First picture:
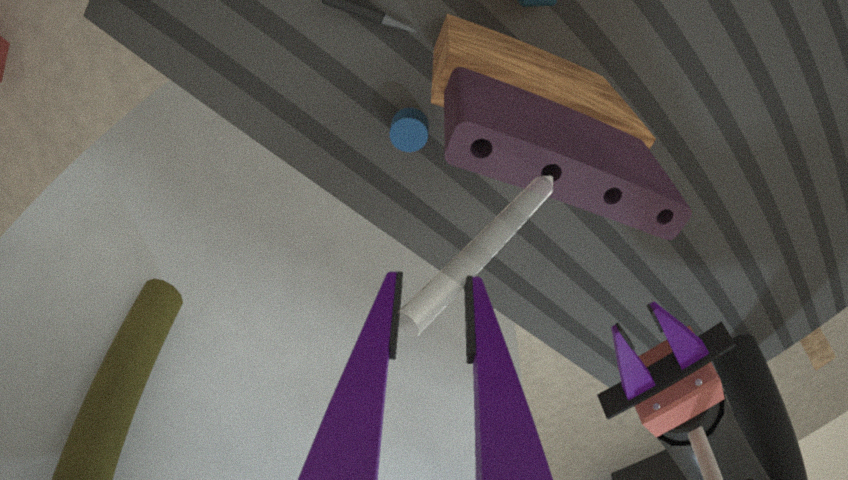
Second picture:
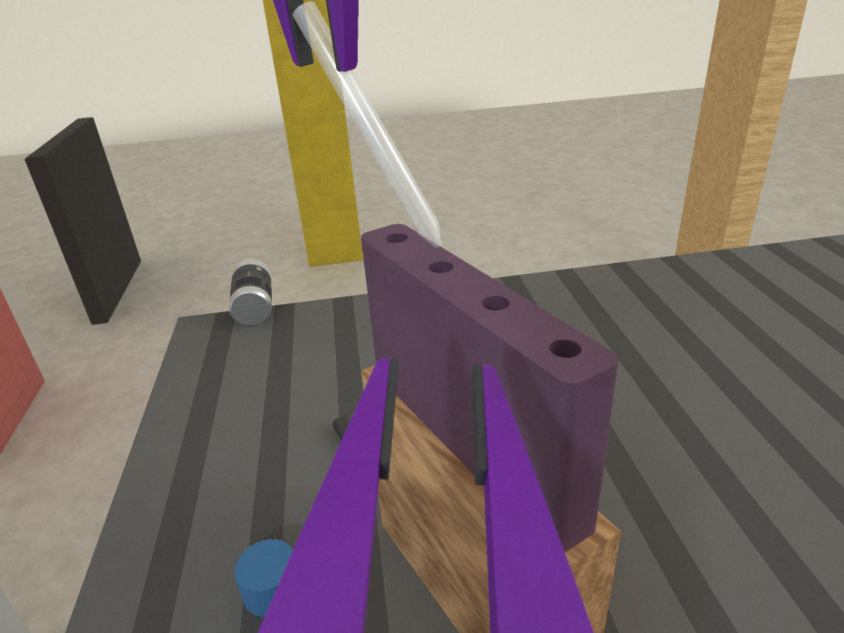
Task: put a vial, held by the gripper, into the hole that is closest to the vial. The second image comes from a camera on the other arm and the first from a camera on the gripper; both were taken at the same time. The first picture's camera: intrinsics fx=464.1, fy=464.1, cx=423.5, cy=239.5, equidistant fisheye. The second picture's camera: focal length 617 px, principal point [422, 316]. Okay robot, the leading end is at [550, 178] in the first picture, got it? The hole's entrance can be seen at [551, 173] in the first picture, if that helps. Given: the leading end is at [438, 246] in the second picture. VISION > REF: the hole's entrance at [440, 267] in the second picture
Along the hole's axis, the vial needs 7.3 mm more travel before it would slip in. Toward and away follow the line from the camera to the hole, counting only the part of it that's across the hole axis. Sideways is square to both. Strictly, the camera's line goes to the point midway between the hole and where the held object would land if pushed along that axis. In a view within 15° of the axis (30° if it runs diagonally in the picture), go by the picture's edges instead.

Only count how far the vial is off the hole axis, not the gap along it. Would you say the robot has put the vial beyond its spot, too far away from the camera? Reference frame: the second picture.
Yes
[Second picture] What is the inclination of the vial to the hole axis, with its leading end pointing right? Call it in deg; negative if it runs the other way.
27
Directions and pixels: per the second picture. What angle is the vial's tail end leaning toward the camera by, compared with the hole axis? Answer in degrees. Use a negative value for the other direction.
-23
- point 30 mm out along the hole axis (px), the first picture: [565, 213]
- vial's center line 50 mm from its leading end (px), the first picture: [492, 238]
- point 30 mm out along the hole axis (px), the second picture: [437, 191]
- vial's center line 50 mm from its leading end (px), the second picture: [371, 128]
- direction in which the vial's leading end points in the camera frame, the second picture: [0.50, 0.86, 0.12]
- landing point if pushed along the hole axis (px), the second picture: [439, 263]
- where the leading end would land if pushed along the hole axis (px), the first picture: [547, 169]
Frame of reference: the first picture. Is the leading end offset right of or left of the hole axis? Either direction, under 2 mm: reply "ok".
ok
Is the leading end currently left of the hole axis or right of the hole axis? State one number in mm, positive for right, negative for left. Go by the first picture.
-1.0
